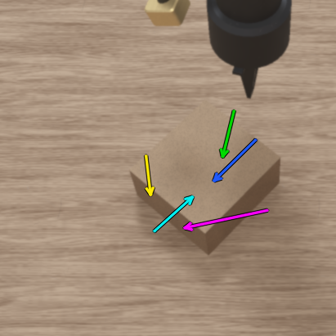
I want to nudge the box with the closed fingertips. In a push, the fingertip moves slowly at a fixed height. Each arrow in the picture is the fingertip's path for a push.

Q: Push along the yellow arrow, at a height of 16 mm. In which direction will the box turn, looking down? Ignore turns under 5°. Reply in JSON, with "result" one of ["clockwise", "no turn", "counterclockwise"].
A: {"result": "counterclockwise"}
